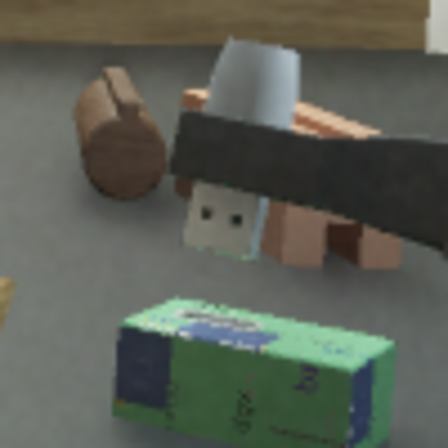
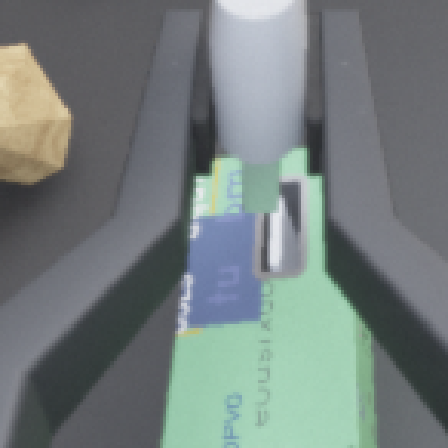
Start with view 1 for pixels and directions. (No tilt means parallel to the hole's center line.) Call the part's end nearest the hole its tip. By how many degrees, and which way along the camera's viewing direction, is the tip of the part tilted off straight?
10° toward the camera
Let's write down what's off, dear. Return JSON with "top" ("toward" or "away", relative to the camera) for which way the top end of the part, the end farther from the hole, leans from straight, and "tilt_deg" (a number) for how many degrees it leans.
{"top": "away", "tilt_deg": 10}
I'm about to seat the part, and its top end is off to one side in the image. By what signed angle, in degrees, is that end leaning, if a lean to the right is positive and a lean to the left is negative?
8°
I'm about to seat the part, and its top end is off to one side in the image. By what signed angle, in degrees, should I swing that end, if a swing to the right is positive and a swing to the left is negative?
-8°
